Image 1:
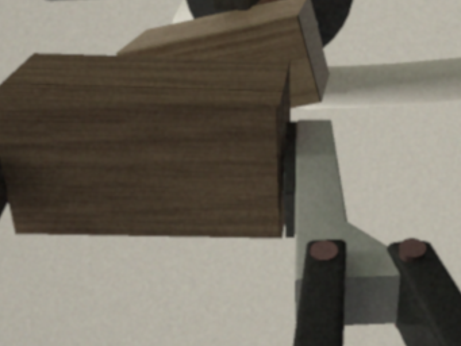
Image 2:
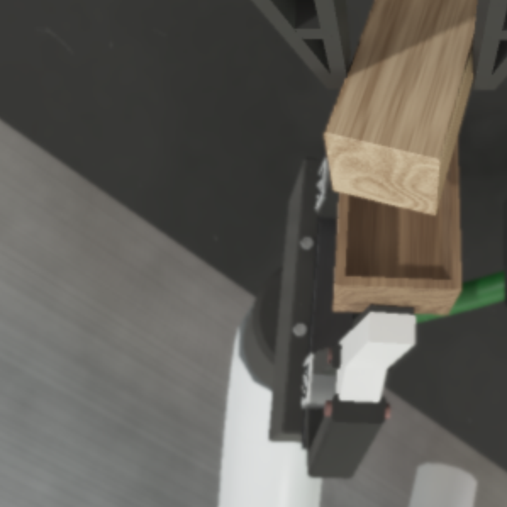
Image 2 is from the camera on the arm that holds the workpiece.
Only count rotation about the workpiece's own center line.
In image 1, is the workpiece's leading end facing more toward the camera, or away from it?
toward
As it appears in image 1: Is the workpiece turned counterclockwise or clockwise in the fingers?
counterclockwise
